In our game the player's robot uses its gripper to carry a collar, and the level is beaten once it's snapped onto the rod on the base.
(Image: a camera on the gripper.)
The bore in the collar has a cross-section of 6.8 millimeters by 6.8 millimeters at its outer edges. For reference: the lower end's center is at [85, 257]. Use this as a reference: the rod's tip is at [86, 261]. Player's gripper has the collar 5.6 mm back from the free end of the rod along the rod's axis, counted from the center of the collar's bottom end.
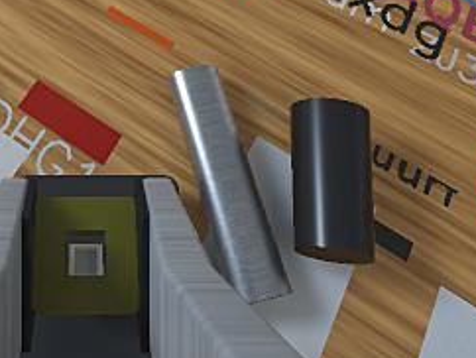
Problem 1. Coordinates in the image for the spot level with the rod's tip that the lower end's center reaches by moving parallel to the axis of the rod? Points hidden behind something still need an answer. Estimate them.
[85, 262]

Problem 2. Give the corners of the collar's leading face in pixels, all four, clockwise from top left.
[38, 205], [132, 205], [136, 315], [34, 315]

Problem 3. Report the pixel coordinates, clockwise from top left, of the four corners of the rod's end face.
[74, 248], [97, 248], [97, 274], [74, 274]

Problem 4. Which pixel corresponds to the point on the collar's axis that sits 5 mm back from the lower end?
[85, 253]

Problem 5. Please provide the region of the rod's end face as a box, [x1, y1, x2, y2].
[74, 248, 97, 274]

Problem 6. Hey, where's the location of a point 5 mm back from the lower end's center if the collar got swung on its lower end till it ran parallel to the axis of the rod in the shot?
[85, 253]
